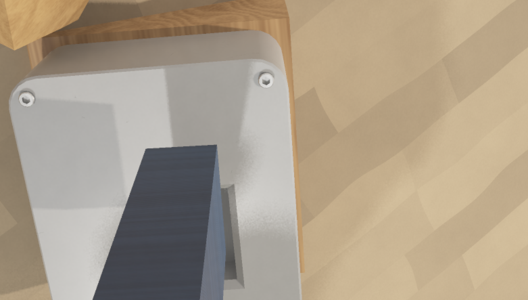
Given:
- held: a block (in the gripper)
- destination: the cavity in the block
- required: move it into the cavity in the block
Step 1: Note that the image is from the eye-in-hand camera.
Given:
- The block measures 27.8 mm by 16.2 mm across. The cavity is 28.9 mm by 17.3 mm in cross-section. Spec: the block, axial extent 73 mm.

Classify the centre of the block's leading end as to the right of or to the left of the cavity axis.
left

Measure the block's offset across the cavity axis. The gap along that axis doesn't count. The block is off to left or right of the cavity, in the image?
Left

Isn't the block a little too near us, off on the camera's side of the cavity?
Yes

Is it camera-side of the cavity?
Yes.

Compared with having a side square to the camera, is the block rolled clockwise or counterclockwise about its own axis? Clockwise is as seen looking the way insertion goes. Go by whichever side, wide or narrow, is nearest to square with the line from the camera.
counterclockwise

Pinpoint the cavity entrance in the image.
[200, 240]

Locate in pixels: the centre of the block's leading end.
[187, 200]

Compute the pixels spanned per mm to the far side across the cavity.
3.2

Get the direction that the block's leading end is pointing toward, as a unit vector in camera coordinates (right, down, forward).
[-0.01, -0.38, 0.93]

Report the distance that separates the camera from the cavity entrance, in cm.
19.3 cm

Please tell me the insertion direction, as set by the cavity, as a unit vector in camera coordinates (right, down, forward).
[-0.01, -0.37, 0.93]

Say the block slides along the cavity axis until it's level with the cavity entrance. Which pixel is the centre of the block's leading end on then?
[193, 164]

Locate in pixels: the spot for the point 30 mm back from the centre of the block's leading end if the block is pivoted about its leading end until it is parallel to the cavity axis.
[174, 271]
